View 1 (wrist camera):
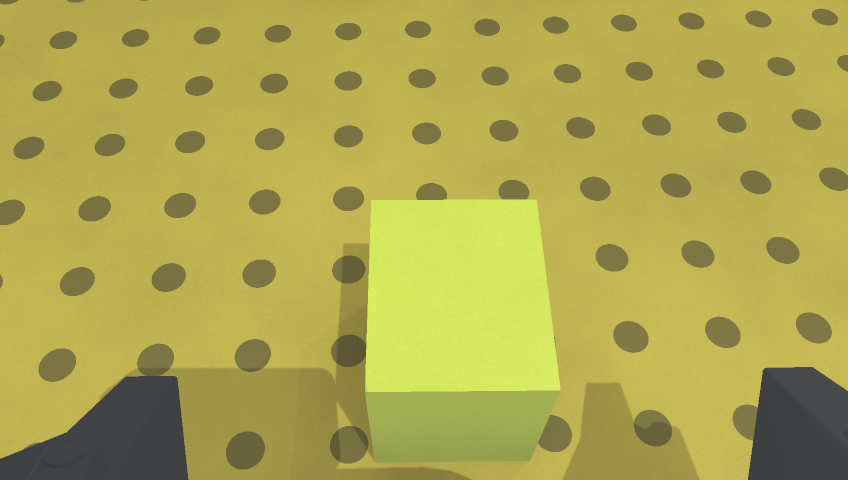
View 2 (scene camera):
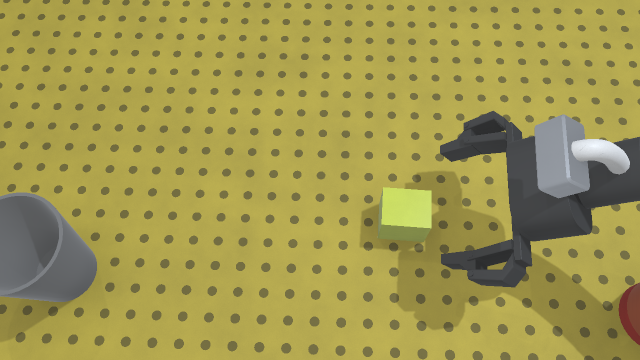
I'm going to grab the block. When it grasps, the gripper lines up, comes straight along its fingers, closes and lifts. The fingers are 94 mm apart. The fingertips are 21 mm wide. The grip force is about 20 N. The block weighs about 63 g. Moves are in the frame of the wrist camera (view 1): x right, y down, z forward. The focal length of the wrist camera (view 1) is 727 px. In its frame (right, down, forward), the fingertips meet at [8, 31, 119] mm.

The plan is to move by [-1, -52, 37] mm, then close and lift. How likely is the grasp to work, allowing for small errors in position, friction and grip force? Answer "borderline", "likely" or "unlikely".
unlikely

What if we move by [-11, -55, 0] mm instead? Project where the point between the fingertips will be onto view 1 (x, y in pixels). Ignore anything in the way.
[403, 98]

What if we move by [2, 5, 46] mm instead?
[468, 400]

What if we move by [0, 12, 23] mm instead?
[463, 462]

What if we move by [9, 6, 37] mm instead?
[503, 415]

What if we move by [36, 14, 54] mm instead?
[608, 431]

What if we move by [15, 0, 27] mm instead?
[537, 395]

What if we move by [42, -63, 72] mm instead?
[611, 119]
